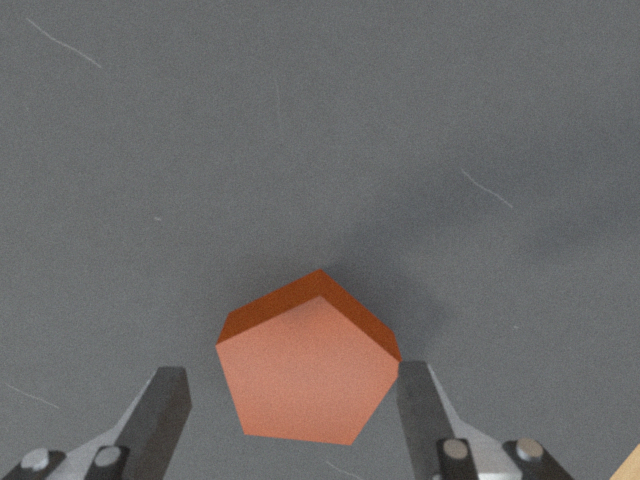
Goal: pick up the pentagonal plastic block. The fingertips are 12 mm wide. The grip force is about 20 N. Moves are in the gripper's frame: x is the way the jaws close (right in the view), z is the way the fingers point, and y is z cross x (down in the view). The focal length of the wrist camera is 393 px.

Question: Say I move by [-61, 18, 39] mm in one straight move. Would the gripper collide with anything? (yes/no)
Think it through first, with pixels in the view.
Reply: Path of the gripper's tip: [292, 384] to [146, 356]
Height above the table: 51 mm to 12 mm
After 57 mm, a finger hits the pentagonal plastic block at [270, 343].
Answer: yes

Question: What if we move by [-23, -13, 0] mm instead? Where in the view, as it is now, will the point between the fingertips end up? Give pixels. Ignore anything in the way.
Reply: [207, 346]

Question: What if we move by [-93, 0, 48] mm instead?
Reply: [68, 305]

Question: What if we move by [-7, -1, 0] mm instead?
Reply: [268, 382]

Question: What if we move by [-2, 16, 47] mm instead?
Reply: [298, 334]
